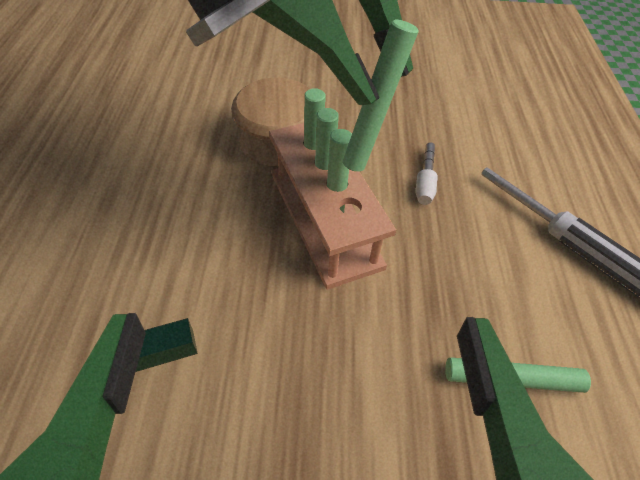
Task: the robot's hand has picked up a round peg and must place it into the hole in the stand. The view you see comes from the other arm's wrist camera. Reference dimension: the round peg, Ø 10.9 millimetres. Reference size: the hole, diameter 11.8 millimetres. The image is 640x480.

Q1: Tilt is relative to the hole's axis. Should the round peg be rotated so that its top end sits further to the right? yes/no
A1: no
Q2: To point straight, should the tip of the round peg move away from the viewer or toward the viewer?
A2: away
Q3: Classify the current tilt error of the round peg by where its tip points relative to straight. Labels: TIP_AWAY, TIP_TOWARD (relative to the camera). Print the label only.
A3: TIP_TOWARD
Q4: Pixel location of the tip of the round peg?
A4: (353, 165)
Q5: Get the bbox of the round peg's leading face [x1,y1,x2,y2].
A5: [343, 159, 363, 171]
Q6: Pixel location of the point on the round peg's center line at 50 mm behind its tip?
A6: (392, 61)
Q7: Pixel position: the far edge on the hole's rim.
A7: (351, 197)
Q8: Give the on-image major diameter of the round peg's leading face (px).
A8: 21 px
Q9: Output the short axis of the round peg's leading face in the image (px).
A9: 11 px
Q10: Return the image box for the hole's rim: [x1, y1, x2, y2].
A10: [338, 197, 361, 215]
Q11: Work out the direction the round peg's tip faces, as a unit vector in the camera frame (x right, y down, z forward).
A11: [-0.26, 0.72, 0.64]
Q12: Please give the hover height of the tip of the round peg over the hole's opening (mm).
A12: 27.4 mm
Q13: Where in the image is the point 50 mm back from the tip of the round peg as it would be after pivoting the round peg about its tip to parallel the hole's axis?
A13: (365, 69)
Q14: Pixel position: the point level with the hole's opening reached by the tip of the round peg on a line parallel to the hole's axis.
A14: (348, 204)
